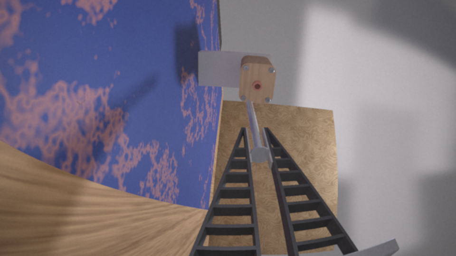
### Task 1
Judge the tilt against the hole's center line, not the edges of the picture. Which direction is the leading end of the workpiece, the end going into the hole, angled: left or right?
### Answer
left

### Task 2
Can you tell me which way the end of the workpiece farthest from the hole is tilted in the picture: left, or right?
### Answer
Right

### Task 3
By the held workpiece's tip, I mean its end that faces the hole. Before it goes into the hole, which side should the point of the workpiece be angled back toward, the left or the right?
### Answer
It should be angled back toward the right.

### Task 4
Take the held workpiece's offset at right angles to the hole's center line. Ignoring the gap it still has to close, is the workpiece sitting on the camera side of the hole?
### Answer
Yes

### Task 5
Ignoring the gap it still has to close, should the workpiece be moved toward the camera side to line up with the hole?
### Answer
No

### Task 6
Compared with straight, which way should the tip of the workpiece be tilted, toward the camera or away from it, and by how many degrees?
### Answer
Away from the camera, 4°

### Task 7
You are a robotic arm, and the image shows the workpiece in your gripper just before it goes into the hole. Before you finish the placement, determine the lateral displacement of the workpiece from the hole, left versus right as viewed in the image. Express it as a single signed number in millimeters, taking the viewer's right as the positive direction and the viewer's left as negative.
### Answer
-10.0 mm
